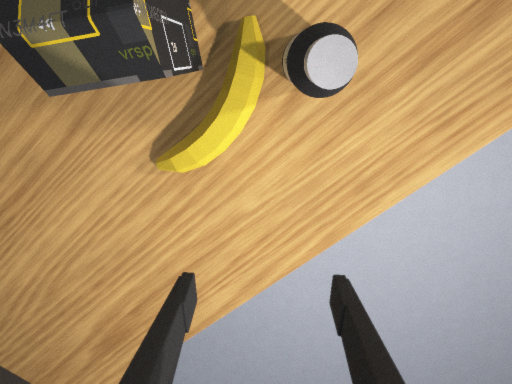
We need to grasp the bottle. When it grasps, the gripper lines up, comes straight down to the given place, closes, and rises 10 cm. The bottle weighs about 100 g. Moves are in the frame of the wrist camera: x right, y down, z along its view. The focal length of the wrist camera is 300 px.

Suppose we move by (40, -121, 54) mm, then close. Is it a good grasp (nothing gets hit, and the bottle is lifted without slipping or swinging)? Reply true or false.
true

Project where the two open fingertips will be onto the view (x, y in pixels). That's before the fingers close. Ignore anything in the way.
(279, 62) and (374, 61)

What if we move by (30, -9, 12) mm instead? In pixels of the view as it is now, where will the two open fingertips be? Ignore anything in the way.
(264, 259) and (388, 261)

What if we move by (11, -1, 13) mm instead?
(225, 276) and (347, 278)
